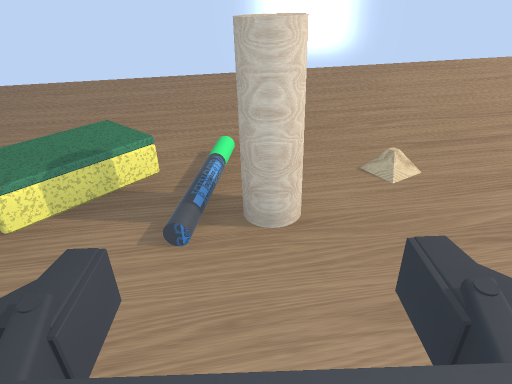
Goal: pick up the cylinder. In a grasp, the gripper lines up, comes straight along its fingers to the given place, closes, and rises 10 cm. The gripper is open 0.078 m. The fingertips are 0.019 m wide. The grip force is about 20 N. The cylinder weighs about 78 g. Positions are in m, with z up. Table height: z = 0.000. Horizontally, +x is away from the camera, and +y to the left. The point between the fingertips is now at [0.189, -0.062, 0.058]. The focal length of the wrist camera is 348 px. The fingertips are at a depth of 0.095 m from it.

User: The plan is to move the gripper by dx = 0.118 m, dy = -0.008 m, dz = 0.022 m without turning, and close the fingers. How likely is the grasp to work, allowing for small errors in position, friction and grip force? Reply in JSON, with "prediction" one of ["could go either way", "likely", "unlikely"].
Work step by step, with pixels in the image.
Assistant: Open fingertips: [199, 93] and [343, 88]
Their height above the table: 0.079 m
Way in: clear.
The fingers overlap it by 0.015 m from their tips.
Width at the pads: 0.036 m
Once gripped, the pads press on it about 10° from head-on.
Weight: about 78 g
Center of mass: [271, 126]
The pads can hold that.
Answer: {"prediction": "likely"}

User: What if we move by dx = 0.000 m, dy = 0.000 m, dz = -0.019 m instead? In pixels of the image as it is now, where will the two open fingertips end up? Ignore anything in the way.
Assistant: [129, 323] and [389, 314]

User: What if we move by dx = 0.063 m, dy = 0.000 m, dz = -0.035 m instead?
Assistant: [177, 239] and [340, 233]
